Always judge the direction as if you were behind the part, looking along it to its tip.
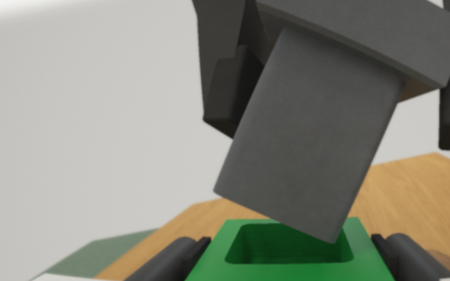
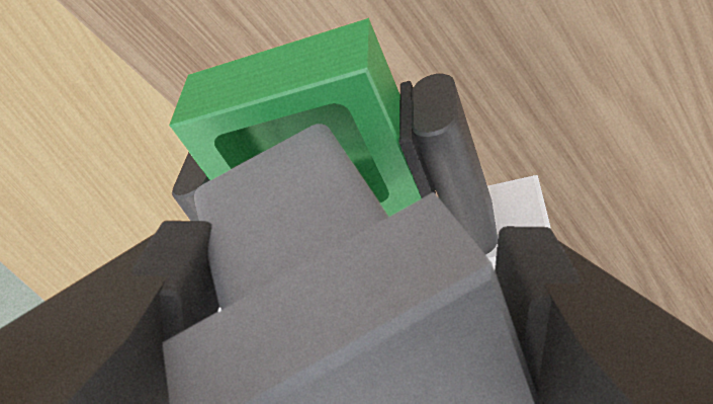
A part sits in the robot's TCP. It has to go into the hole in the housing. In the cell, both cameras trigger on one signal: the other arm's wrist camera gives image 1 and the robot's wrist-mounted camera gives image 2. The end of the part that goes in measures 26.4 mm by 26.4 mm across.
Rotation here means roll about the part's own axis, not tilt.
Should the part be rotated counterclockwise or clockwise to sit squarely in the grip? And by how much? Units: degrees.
Clockwise, 22.3°
